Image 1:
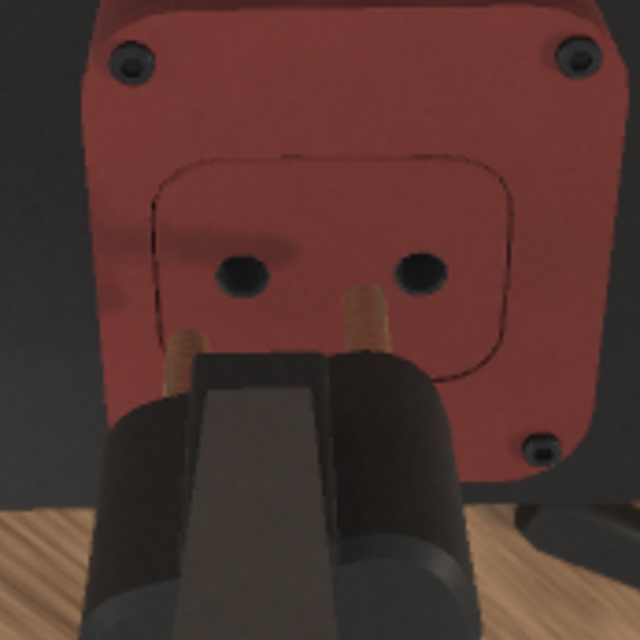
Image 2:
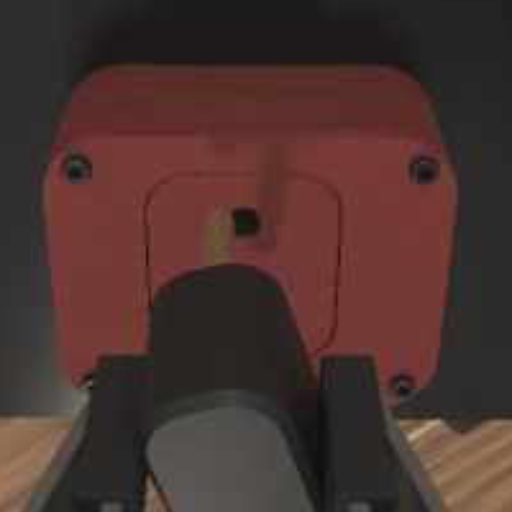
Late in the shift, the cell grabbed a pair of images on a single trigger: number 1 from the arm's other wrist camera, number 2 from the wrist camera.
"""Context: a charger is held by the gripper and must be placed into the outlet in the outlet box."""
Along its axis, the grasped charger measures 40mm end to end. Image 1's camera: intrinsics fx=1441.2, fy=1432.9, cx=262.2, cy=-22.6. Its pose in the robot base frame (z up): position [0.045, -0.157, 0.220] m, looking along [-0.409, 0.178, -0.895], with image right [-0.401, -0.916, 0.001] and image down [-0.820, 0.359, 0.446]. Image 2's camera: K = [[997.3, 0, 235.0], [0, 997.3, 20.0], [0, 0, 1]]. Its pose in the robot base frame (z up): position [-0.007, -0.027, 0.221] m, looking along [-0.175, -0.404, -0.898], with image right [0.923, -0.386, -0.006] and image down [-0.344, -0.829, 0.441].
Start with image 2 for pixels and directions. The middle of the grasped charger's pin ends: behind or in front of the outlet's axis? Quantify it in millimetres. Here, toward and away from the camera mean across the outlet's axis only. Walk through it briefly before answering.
Image 2: tip at (238,267), outlet at (243,271)
Image 1: tip at (275,319), outlet at (331,275)
Let g be the gap along the axis, d the offset away from image 2's camera, and s the offset to the right in image 2
s ≈ -0.7 mm
In image 2 it looks -0.6 mm out along the axis: 0.65 g + 0.76 d = -0.6
In image 1 it looks -6.1 mm across the axis (right is positive): 1.0 d + 0.06 s = -6.1
Solving: g = 6.2 mm, d = -6.1 mm
=> In front, 6.1 mm

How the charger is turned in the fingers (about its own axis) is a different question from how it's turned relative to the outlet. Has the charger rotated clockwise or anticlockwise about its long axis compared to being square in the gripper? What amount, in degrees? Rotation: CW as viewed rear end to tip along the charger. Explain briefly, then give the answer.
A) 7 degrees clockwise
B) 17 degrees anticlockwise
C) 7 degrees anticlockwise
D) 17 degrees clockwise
Across its tip, its midline runs from (225,270) to (251,264)
Square in the fingers, that would run from (224,267) to (252,267)
So it's rolled about 17° anticlockwise
=> B

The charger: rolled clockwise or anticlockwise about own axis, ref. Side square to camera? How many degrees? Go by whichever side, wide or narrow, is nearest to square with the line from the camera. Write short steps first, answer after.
Across its tip, its midline runs from (225,270) to (251,264)
Square to the camera, that would run from (224,267) to (252,267)
So it's rolled about 17° anticlockwise
=> Anticlockwise, 17 degrees

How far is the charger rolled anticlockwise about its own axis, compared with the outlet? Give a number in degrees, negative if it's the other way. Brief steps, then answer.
Across its tip, its midline runs from (225,270) to (251,264)
Matched to the outlet, that would run from (224,267) to (252,267)
So it's rolled about 17° anticlockwise
=> 17

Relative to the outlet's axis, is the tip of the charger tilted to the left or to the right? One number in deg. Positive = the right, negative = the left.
0

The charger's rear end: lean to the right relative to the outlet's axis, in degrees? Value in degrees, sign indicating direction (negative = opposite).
0
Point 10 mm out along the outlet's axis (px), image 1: (335,337)
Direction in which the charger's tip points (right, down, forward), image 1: [0.00, -0.44, 0.90]
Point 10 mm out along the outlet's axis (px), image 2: (243,316)
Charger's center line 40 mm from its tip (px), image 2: (239,500)
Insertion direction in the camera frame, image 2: [0.01, -0.44, 0.90]
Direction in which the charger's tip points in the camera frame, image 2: [0.00, -0.44, 0.90]
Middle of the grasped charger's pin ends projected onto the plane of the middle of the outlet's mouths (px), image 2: (238,241)
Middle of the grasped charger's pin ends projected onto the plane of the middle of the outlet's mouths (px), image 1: (274,281)

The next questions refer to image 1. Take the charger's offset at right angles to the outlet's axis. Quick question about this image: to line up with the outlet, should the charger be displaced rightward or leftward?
It should be displaced rightward.

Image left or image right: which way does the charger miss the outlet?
Image left
